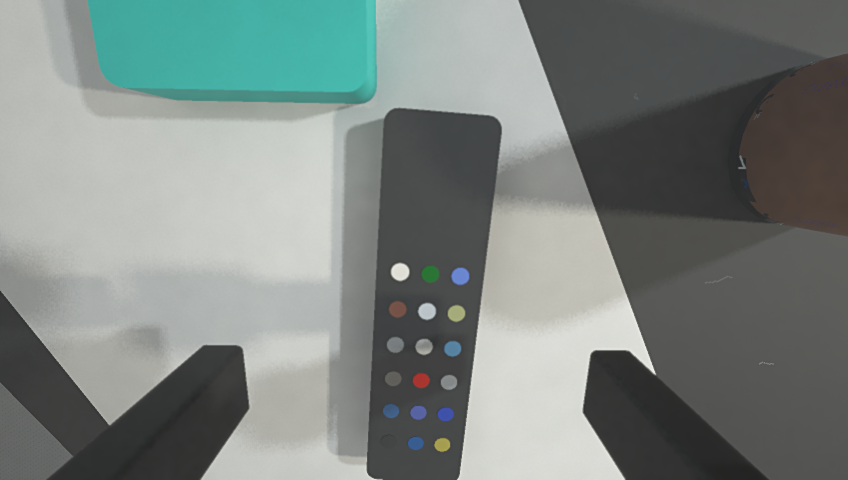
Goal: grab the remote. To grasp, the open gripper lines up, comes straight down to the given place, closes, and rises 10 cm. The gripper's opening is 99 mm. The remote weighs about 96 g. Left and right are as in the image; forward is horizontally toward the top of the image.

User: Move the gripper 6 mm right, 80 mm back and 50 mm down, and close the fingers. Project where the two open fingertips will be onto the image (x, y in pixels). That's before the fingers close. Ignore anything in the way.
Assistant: [330, 458] and [532, 460]

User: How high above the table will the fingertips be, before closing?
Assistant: 8 mm

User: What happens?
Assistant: It's held firmly, and lifts cleanly.
